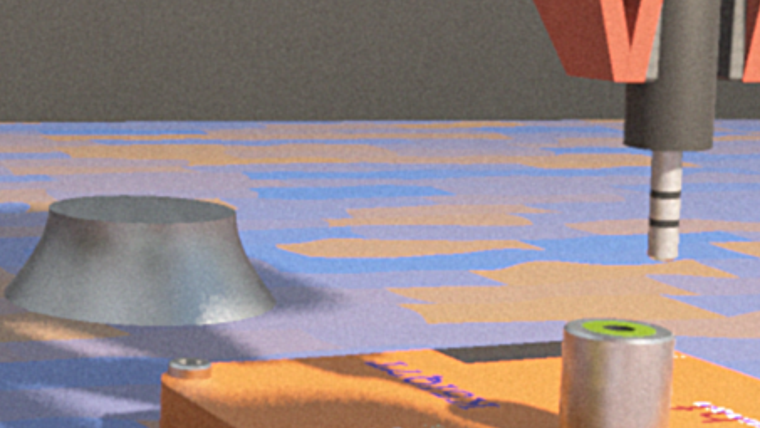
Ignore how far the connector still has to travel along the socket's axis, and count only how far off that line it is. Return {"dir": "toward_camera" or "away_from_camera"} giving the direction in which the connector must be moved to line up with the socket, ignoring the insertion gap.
{"dir": "away_from_camera"}
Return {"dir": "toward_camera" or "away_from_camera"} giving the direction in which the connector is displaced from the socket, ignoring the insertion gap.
{"dir": "toward_camera"}
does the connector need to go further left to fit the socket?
yes
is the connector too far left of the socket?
no
